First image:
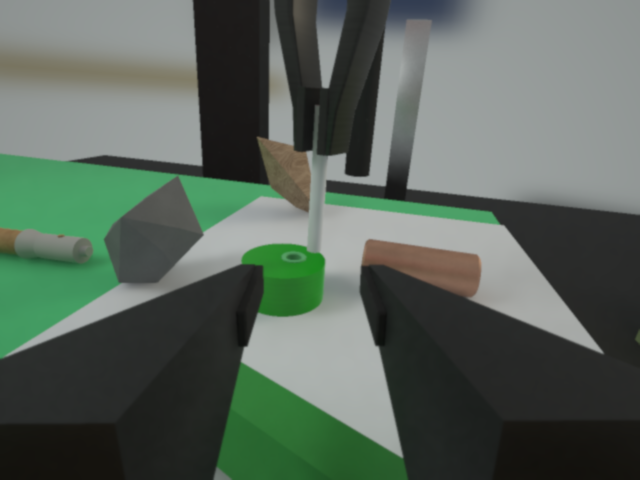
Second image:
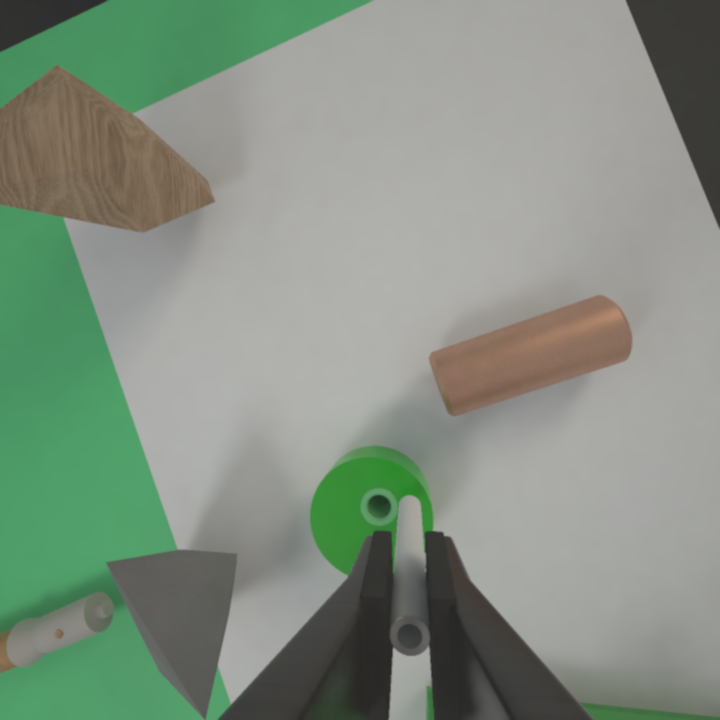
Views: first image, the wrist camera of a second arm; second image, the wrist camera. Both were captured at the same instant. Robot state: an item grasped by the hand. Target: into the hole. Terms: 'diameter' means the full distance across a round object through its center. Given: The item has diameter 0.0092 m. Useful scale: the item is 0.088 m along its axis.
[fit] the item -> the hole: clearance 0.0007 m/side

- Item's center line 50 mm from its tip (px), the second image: (409, 559)
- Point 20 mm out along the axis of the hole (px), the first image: (294, 228)
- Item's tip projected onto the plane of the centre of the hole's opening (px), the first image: (313, 260)
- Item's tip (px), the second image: (409, 506)
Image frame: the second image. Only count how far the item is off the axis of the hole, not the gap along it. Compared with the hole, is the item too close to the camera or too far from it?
Too close
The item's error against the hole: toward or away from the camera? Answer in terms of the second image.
Toward
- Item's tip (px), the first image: (314, 249)
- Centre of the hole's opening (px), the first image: (293, 256)
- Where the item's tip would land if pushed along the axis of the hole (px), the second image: (409, 500)
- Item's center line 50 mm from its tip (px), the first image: (319, 173)
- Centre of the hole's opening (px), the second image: (379, 507)
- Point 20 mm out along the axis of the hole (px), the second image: (375, 523)
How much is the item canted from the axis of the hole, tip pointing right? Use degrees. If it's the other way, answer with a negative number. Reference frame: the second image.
0
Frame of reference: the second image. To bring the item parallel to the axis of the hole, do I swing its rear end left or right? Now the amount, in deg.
0°
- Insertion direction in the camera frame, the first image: [-0.06, 0.93, 0.36]
